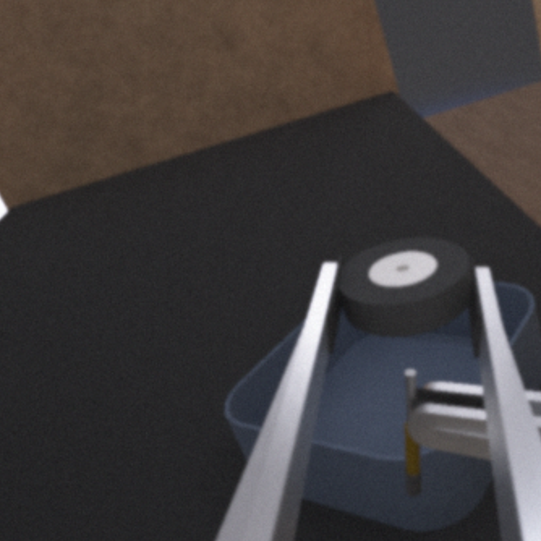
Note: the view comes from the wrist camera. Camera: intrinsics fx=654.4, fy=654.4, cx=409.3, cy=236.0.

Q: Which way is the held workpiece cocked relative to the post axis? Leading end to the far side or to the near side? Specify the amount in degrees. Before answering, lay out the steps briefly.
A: If it were straight, the held workpiece would be seen about 58° from end-on
It's seen about 59° from end-on
Its rear end leans 59 - 58 = 1° to the far side, so its leading end points to the near side
Answer: near side, 1°

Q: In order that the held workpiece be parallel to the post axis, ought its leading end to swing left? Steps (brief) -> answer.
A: Leading end at [408, 300]
10 mm back along its center line: [402, 268]
If it were straight, that would be at [407, 268]
The difference has a component of 5.1 px left
At about 3.76 px/mm, that's 5.1 / 3.76 = 1.4 mm
Its rear end leans asin(1.4 / 10) = 8° that way, so its leading end points right
Answer: yes

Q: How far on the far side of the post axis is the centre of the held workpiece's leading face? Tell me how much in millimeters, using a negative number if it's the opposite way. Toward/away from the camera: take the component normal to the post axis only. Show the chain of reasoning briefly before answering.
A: Leading end at [408, 300], post at [410, 372]
Gap along the axis ≈ 23.7 mm
Pushed straight on, it lands at [410, 370]
Its miss has a component of 2.4 px to the far side
Scale that way ≈ 2.19 px/mm
Offset = 2.4 / 2.19 = 1.1 mm
Answer: 1.1

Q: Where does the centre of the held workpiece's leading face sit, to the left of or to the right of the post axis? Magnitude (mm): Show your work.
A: Leading end at [408, 300], post at [410, 372]
Gap along the axis ≈ 23.7 mm
Pushed straight on, it lands at [410, 370]
Its miss has a component of 0.4 px right
Scale that way ≈ 3.47 px/mm
Offset = 0.4 / 3.47 = 0.1 mm
Answer: right, 0.1 mm

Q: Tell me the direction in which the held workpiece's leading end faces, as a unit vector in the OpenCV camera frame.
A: [0.16, 0.89, 0.43]

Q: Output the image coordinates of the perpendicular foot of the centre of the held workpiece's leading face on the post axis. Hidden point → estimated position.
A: [408, 302]
